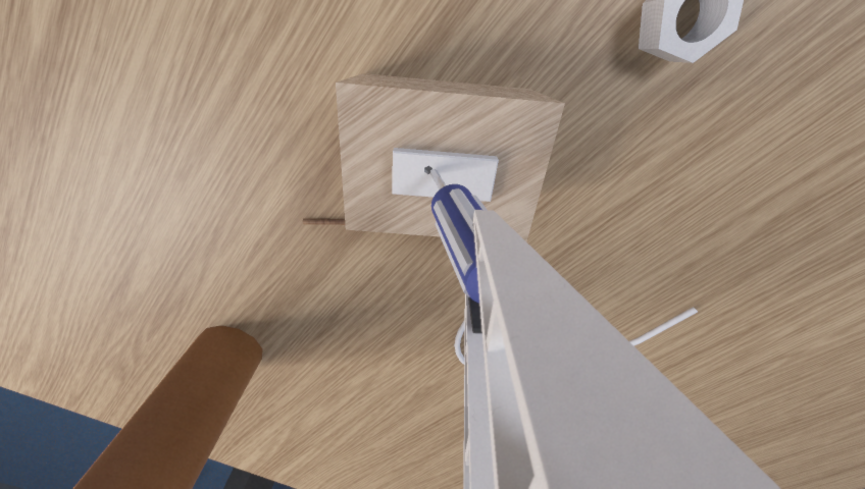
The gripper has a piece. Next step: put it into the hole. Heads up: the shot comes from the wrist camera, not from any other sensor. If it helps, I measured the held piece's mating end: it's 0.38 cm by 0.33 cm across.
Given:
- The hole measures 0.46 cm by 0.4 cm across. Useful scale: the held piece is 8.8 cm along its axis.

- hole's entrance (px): (428, 170)
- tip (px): (433, 172)
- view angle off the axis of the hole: 18°
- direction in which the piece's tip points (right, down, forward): [-0.20, -0.53, 0.83]
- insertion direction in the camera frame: [0.01, -0.52, 0.85]
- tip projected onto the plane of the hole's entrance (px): (433, 171)

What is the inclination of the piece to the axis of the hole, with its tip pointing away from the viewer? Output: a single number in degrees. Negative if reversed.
-1

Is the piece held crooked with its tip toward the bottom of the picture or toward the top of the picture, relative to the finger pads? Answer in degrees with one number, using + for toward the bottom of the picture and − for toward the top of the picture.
-1

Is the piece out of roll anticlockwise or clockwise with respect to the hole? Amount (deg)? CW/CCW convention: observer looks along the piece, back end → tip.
Hard to tell from this view: somewhere between 15° clockwise and 17° anticlockwise. I'd look again from closer, or from another side.

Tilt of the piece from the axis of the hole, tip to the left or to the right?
left

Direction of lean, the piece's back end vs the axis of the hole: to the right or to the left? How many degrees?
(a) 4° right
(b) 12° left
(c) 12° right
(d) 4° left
c

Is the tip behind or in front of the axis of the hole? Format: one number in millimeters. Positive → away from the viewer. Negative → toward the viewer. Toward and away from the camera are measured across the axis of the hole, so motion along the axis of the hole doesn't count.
0.4
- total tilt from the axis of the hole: 12°
